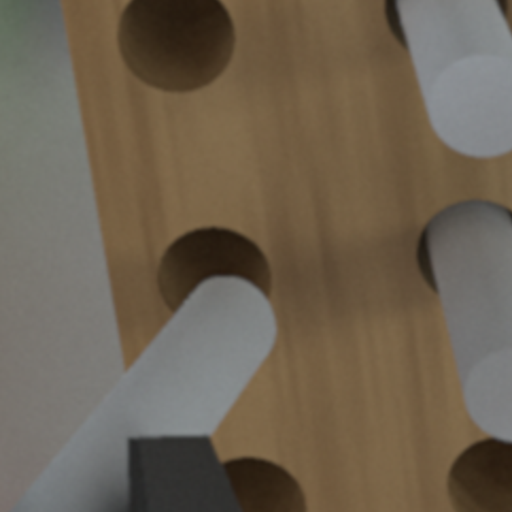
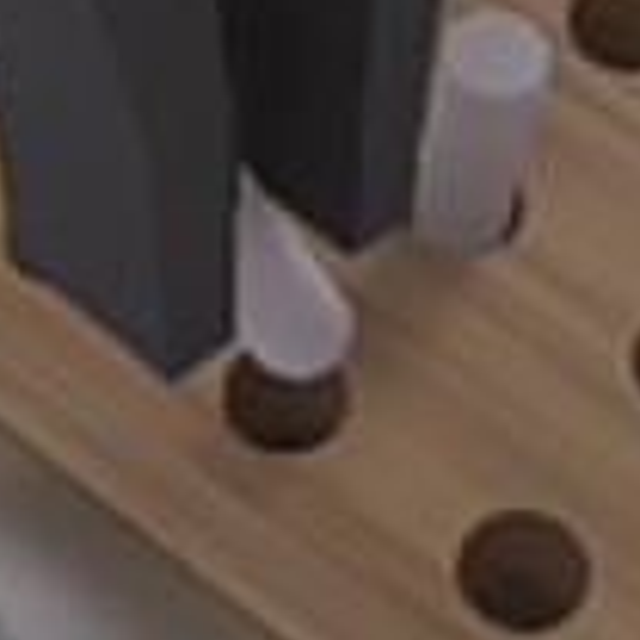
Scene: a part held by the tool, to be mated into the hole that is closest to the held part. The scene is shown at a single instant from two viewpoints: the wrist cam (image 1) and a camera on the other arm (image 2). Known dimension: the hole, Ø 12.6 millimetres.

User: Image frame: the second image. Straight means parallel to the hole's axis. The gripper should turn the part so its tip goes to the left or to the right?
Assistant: So the tip goes to the left.
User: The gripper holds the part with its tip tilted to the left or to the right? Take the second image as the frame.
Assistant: The tip is tilted to the right.
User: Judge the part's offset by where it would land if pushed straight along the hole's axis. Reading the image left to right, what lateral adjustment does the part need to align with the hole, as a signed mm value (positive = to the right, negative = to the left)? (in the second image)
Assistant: -0.8 mm
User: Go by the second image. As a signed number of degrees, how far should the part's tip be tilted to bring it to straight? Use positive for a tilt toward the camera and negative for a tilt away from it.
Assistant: +16°
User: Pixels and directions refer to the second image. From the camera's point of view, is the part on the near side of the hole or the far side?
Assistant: The far side.
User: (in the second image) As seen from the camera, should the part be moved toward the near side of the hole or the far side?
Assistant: near
